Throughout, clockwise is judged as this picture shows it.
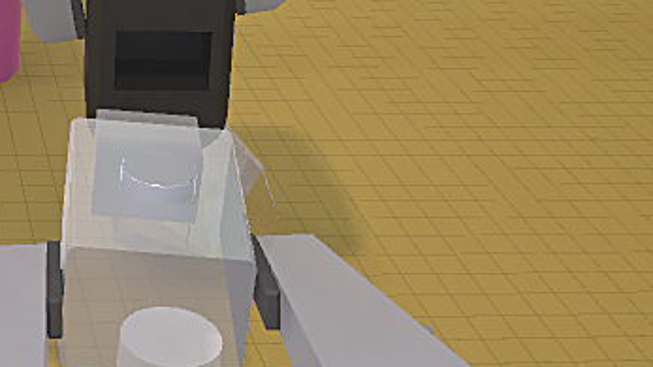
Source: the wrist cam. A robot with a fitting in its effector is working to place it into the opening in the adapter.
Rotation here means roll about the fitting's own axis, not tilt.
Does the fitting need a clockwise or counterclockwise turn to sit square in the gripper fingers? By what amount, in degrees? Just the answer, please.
counterclockwise, 7°
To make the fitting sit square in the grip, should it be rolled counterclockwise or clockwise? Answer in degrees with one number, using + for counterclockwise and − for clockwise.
7
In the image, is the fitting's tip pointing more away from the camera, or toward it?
away
